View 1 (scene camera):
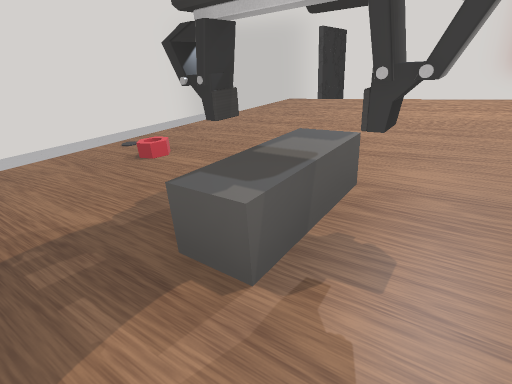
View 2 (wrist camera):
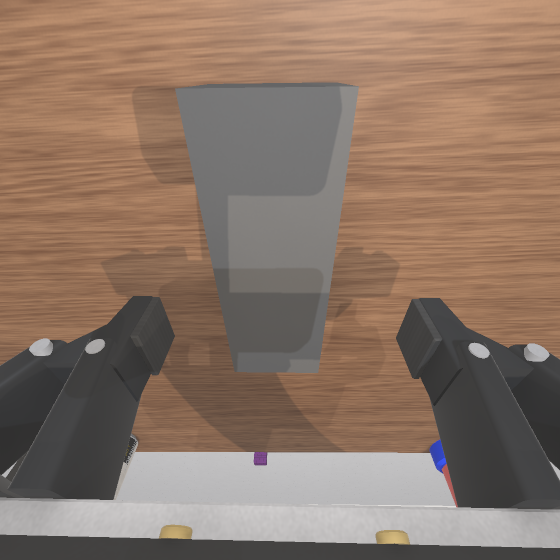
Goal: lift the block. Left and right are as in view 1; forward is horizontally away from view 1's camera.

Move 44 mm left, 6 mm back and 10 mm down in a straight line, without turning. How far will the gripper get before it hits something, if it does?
All the way
